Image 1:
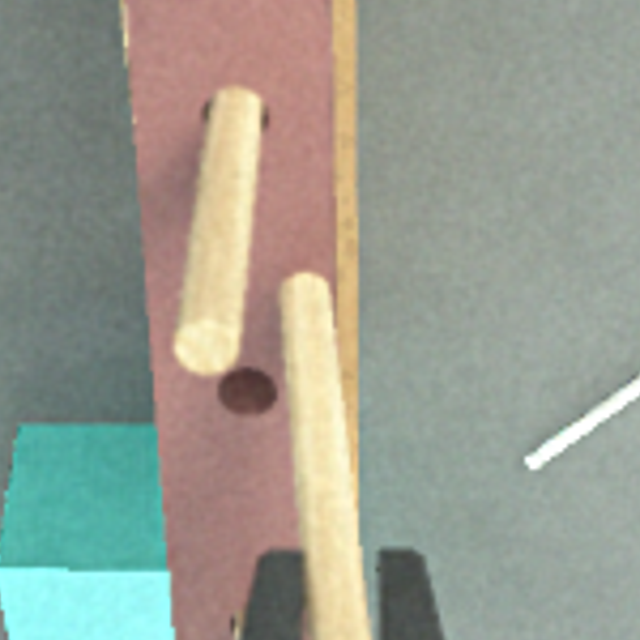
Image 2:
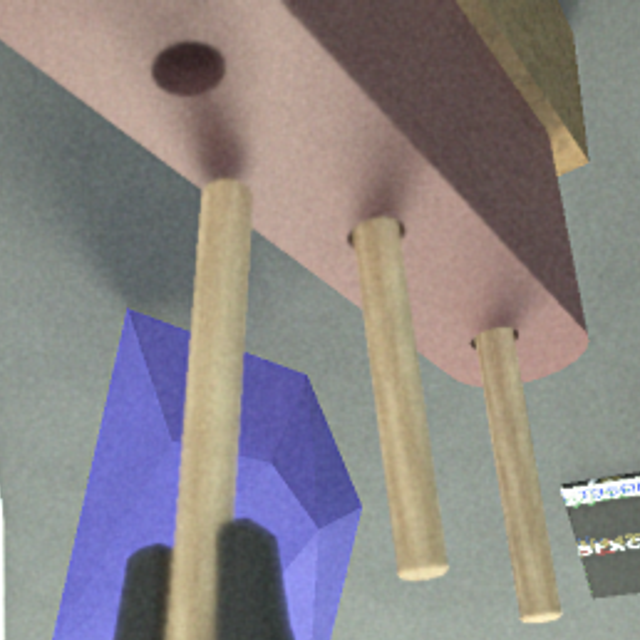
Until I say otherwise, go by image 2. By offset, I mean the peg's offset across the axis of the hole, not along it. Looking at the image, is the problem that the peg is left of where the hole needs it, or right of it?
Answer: It's right of it.

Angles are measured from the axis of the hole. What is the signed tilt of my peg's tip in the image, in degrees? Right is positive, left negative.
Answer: 8°

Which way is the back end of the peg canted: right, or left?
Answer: It's canted left.

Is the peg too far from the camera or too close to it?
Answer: Too far from the camera, by 14 mm.

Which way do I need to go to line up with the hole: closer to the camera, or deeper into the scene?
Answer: Closer to the camera.

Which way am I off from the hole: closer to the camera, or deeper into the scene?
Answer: Deeper into the scene.

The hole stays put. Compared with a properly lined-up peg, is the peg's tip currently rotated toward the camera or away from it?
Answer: The tip is rotated 3° away from the camera.
